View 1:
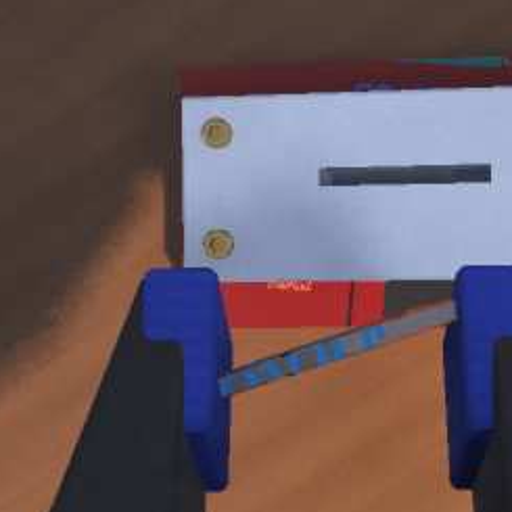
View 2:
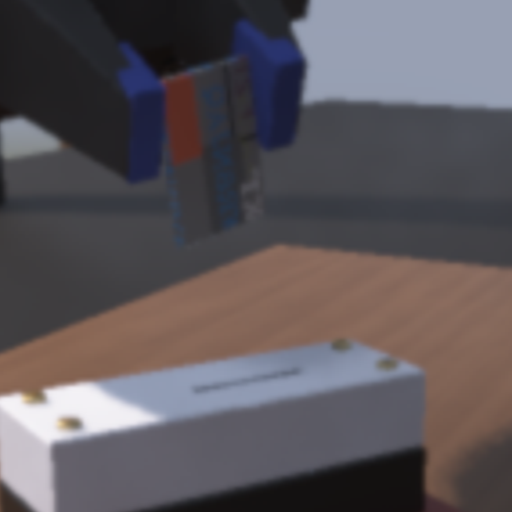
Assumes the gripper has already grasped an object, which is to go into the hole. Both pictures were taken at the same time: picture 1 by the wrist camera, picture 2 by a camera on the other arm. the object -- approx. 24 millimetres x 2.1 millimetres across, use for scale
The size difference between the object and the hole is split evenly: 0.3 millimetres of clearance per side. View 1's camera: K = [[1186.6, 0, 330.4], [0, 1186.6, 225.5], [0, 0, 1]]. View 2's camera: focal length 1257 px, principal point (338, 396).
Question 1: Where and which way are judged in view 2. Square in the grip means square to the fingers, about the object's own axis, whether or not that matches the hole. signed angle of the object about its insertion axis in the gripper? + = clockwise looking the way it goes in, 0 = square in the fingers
-18°

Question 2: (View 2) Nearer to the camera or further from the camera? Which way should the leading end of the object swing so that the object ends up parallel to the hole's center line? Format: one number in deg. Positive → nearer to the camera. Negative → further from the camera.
8

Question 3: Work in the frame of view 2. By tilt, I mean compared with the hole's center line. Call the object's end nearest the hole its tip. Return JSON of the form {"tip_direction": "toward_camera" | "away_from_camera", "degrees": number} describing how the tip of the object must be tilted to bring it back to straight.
{"tip_direction": "toward_camera", "degrees": 8}

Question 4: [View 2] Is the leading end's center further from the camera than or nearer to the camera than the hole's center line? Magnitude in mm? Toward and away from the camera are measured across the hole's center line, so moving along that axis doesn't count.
21.9 mm further

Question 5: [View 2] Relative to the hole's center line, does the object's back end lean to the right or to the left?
left

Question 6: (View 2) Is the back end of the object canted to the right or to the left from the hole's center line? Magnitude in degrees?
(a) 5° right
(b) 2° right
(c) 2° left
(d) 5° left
d

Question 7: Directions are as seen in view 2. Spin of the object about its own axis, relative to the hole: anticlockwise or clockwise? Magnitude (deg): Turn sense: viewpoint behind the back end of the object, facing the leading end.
18° anticlockwise

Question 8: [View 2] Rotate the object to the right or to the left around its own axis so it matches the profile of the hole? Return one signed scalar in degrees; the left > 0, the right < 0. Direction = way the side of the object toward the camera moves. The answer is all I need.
18
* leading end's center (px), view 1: (337, 342)
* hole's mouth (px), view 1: (404, 175)
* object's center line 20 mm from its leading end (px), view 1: (337, 346)
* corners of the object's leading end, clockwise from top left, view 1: (241, 365), (428, 303), (433, 320), (246, 382)
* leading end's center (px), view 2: (222, 229)
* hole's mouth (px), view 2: (250, 380)
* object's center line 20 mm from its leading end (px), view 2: (210, 130)
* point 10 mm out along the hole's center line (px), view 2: (250, 329)
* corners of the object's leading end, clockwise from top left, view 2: (176, 247), (258, 211), (266, 213), (184, 248)
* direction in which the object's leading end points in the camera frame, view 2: [0.07, 0.89, 0.44]
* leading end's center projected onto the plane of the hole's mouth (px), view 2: (224, 348)
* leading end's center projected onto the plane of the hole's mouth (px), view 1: (363, 327)
